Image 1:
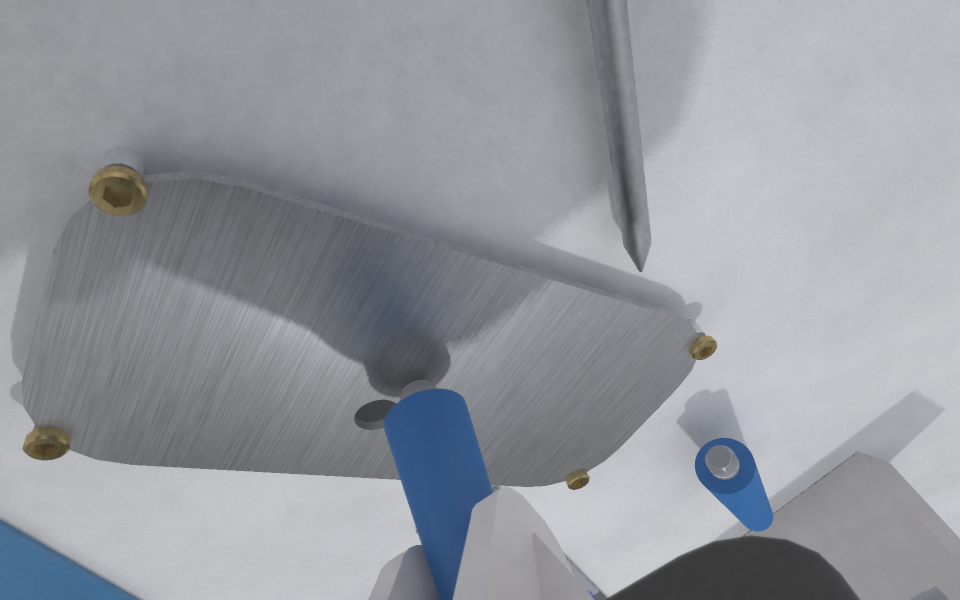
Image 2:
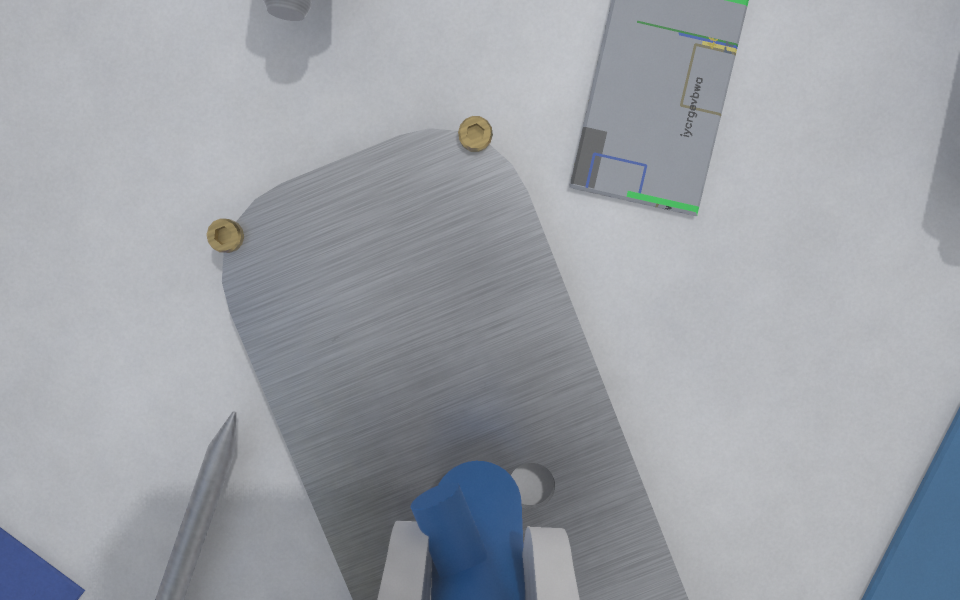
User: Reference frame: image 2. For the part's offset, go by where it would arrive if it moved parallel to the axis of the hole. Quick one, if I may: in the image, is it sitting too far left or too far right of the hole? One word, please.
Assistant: left

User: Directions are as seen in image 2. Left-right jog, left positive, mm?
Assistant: -10.8 mm
